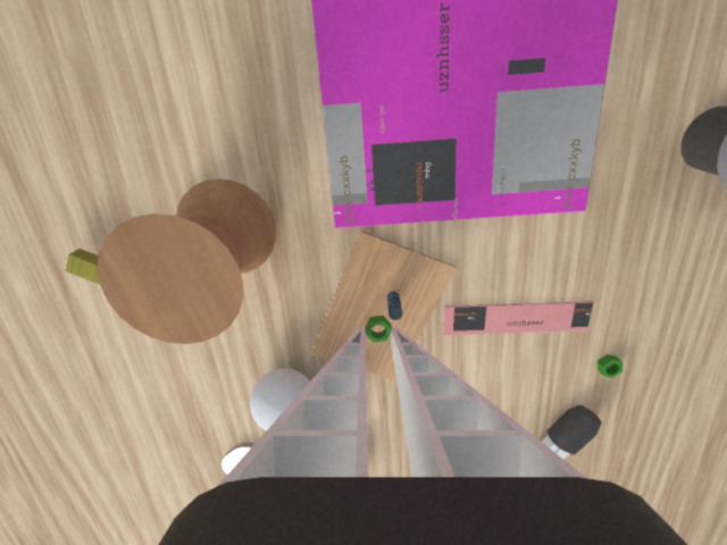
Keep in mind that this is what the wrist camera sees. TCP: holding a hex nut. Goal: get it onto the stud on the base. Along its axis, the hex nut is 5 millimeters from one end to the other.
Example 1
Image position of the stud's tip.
(395, 314)

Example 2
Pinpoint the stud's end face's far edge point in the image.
(396, 320)

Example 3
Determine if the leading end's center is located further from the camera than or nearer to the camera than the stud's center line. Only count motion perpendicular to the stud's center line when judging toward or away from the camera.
Further

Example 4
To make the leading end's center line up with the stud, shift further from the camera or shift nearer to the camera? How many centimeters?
Nearer, 0.4 cm

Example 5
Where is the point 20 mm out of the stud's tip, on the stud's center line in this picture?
(399, 341)

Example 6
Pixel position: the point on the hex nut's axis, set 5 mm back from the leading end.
(378, 331)

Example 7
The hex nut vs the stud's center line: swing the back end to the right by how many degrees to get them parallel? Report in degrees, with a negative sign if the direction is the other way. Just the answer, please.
+0.1

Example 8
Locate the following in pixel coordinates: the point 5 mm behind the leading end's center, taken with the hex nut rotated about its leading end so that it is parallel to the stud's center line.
(378, 331)

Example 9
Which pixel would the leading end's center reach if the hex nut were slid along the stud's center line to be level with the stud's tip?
(378, 323)

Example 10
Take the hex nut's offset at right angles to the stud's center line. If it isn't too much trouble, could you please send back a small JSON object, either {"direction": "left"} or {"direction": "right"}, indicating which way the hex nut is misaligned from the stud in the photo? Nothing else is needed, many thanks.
{"direction": "left"}

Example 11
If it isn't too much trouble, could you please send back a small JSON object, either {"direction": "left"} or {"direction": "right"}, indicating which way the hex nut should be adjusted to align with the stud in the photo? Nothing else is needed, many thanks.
{"direction": "right"}

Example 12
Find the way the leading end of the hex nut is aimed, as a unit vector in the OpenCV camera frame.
[0.00, -0.41, 0.91]

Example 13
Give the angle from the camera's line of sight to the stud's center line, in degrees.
30.0 degrees

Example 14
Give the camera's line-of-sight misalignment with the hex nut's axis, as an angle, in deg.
31.5 degrees
